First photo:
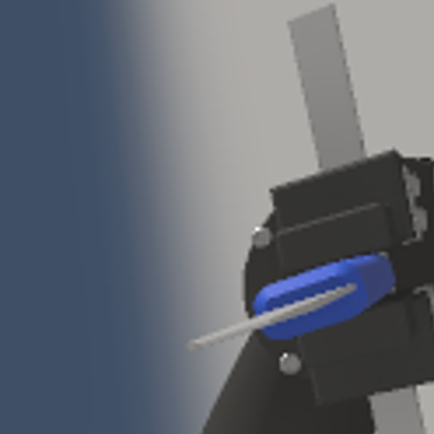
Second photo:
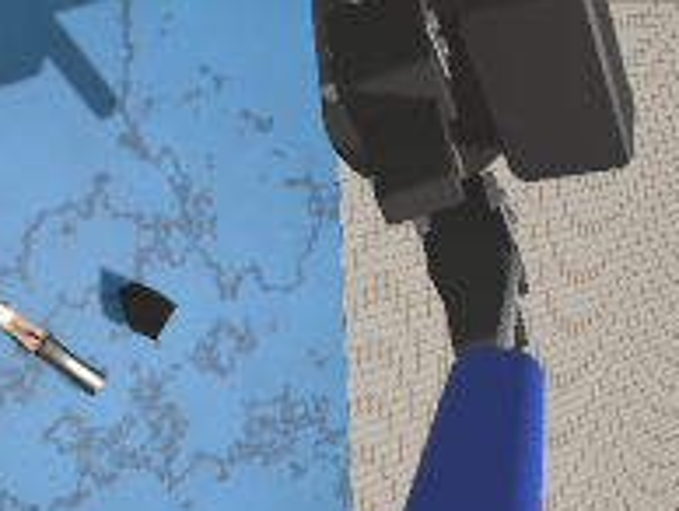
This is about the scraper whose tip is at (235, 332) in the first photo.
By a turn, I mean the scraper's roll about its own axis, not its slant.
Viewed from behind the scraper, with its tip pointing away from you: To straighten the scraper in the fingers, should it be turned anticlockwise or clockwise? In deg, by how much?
Anticlockwise, 5°

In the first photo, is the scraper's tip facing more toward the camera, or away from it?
Toward

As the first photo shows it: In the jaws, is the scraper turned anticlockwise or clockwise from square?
Anticlockwise
